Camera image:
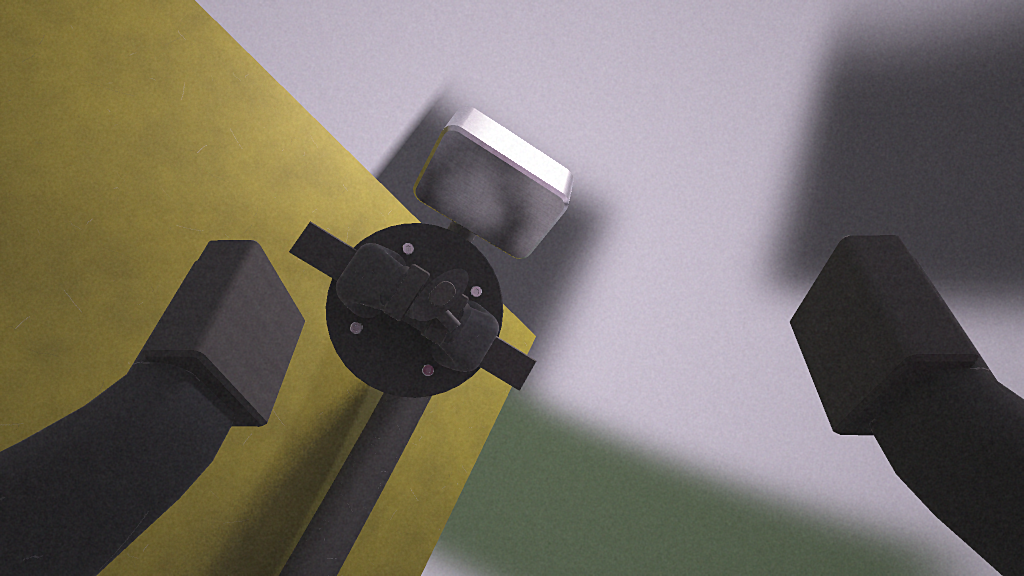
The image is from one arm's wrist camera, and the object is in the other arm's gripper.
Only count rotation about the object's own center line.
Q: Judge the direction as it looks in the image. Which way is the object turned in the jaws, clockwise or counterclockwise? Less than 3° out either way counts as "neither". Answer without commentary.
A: clockwise

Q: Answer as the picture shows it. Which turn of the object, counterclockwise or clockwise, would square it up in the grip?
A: counterclockwise

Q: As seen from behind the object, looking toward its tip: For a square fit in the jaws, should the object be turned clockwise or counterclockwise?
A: clockwise

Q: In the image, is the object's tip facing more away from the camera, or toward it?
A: toward
